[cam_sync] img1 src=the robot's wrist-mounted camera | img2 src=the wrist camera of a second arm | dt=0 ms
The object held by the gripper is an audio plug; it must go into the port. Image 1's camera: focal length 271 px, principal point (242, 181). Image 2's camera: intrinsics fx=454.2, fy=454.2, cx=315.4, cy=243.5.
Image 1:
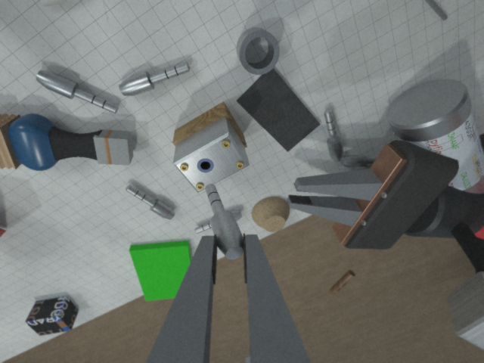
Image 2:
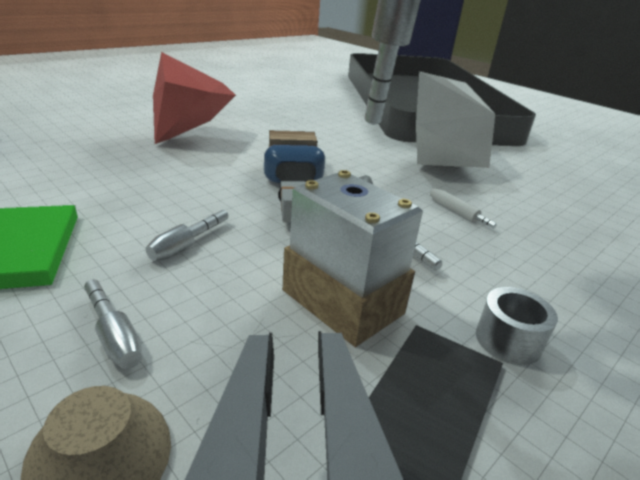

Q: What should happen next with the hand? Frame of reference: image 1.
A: Tilt the audio plug's rear end 10° left, pivoting on its leading end. Shift the audio plug 2.3 mm left and 2.6 mm farther from the camera. Then guide it straight in.
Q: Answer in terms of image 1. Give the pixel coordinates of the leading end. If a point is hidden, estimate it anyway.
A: (210, 187)
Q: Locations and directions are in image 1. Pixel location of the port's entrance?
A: (205, 165)
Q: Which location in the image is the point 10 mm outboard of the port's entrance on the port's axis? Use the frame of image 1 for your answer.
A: (205, 173)
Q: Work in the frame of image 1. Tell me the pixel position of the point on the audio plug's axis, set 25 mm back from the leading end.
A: (220, 214)
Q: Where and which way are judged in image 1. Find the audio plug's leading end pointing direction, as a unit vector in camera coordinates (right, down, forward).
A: [-0.30, -0.54, 0.78]
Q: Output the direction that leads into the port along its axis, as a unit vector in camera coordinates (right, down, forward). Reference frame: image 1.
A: [-0.13, -0.57, 0.81]
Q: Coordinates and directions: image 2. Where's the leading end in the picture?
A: (372, 121)
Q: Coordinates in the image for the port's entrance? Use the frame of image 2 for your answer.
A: (354, 190)
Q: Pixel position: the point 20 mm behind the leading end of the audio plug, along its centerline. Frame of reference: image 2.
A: (384, 68)
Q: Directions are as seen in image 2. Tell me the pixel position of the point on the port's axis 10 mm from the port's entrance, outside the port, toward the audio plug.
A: (357, 167)
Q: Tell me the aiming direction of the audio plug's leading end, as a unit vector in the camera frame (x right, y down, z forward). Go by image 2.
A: [-0.12, 0.73, 0.67]
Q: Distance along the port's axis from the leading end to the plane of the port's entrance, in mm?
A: 29.4 mm
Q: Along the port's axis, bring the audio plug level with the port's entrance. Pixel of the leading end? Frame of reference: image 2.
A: (362, 192)
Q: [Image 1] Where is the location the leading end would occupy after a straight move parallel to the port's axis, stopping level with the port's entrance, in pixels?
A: (208, 162)
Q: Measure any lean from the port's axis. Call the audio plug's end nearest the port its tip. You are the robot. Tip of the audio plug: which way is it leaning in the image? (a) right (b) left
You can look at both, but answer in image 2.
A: b
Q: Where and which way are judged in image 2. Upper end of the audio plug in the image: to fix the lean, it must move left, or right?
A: left
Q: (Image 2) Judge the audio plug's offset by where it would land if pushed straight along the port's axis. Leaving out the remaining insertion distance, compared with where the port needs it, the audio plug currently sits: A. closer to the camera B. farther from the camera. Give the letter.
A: A
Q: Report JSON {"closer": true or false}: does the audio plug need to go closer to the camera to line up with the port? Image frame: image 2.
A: {"closer": false}
